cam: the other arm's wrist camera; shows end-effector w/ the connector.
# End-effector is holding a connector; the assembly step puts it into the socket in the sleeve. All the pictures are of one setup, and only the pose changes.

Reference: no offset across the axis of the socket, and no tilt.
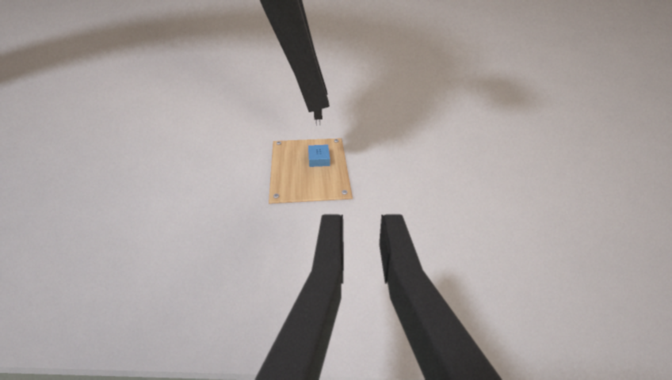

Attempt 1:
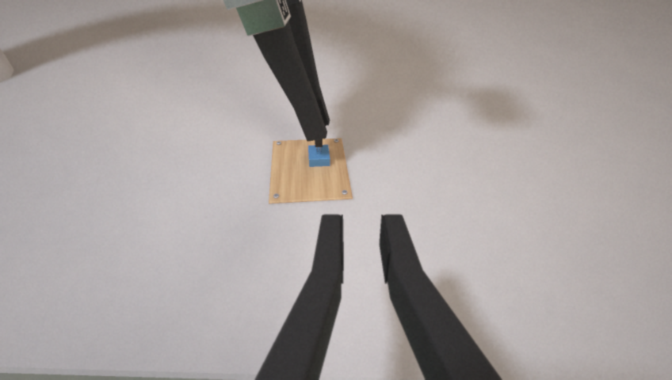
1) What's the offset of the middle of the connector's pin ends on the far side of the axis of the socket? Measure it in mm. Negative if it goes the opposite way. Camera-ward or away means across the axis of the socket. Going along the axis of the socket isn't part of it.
0.0

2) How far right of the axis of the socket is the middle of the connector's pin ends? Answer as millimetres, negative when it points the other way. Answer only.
0.0

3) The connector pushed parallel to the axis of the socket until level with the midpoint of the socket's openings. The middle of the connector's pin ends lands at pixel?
x=318, y=151

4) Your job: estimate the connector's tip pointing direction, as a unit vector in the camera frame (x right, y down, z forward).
[-0.02, 0.73, 0.68]

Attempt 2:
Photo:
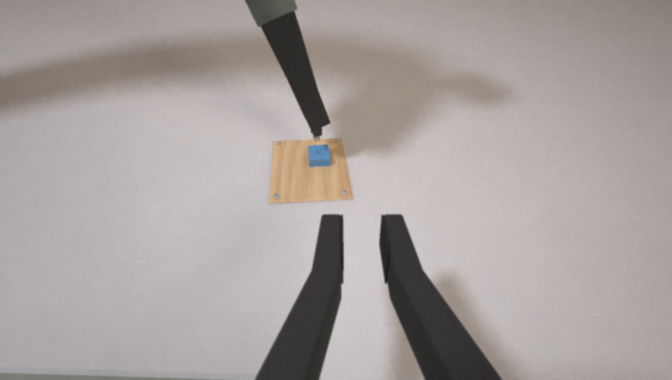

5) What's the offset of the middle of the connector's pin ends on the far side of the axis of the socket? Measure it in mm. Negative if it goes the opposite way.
-0.8

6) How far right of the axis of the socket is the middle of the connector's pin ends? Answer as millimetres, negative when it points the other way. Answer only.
-1.5

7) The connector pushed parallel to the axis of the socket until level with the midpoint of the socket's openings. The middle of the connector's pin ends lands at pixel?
x=316, y=152

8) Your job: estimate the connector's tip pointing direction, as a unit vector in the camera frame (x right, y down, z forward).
[-0.02, 0.76, 0.65]

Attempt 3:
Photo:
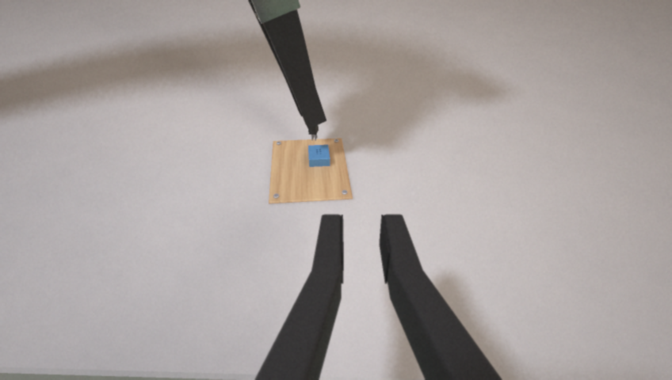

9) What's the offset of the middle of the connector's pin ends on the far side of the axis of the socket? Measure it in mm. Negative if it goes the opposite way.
+1.6

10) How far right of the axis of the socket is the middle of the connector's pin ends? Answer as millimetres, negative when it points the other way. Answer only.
-3.1

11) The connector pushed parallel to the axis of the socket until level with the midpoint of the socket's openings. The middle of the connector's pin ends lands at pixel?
x=315, y=150

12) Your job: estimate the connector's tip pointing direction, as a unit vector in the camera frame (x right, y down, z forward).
[0.06, 0.83, 0.55]

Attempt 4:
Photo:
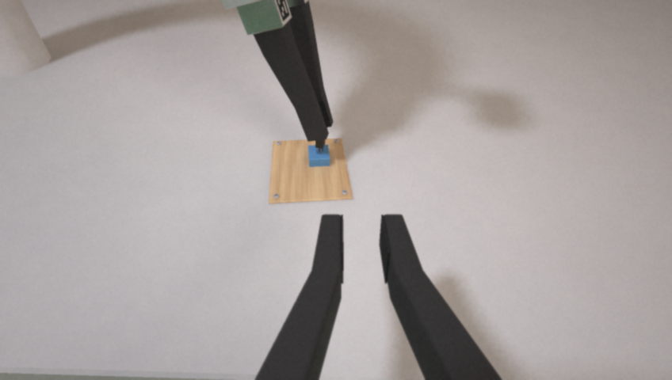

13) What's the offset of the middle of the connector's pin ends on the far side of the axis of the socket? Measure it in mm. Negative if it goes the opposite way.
-0.5

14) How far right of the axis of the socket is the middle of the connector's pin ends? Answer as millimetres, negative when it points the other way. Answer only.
+1.5

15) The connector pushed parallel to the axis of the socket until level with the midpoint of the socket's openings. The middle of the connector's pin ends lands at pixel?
x=320, y=151

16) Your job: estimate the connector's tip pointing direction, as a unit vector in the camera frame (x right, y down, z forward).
[-0.02, 0.76, 0.65]

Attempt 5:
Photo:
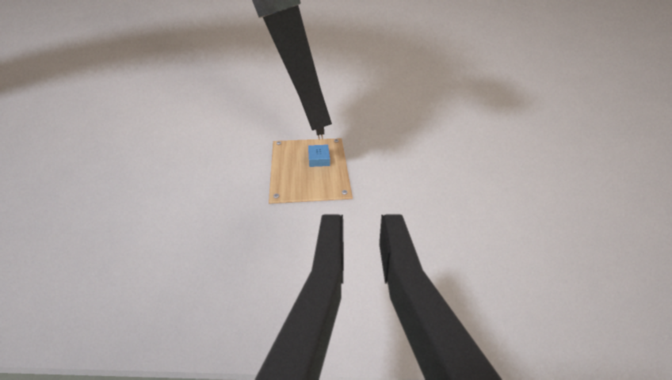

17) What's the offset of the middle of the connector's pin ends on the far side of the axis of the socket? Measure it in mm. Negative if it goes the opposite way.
-1.4

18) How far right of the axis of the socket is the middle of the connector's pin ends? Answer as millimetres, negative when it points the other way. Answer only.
+1.5

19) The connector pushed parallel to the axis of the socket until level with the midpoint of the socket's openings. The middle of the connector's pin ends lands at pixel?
x=320, y=152

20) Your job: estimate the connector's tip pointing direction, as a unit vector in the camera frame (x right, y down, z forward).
[0.02, 0.66, 0.75]
